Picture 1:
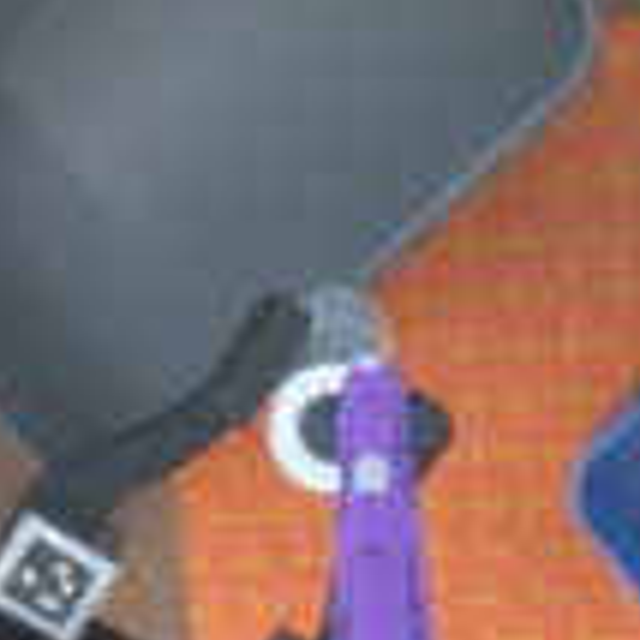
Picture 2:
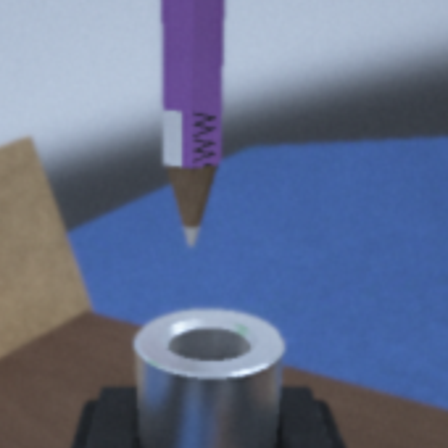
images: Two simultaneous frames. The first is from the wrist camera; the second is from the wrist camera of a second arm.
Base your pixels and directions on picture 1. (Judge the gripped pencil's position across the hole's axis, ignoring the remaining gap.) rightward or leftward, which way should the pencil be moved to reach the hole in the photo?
leftward
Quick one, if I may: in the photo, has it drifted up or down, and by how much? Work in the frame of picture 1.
Up, 12 mm
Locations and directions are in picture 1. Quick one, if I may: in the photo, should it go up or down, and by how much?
Down, 12 mm
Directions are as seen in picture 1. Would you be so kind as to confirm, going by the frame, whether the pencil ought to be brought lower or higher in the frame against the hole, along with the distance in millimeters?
Lower, 12 mm
